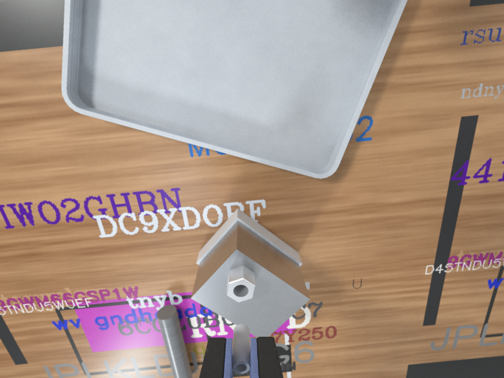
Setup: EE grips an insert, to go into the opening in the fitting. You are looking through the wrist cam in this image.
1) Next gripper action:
It's lined up and straight, so push it straight in.
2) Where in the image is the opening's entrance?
(240, 291)
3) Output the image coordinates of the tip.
(241, 330)
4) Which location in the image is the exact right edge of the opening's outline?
(248, 290)
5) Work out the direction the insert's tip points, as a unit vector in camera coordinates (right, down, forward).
[-0.03, -0.35, 0.93]
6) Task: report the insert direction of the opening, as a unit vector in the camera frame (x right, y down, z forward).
[-0.03, -0.35, 0.94]
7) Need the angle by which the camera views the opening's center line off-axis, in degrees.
41.7 degrees
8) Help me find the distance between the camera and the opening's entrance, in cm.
14.2 cm
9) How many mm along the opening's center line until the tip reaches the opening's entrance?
23 mm
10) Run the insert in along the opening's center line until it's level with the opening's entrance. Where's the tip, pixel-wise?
(241, 290)
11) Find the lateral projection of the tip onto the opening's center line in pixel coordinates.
(240, 330)
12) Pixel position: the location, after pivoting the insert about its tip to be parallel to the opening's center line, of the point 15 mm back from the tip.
(241, 364)
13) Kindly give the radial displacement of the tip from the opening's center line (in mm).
0 mm
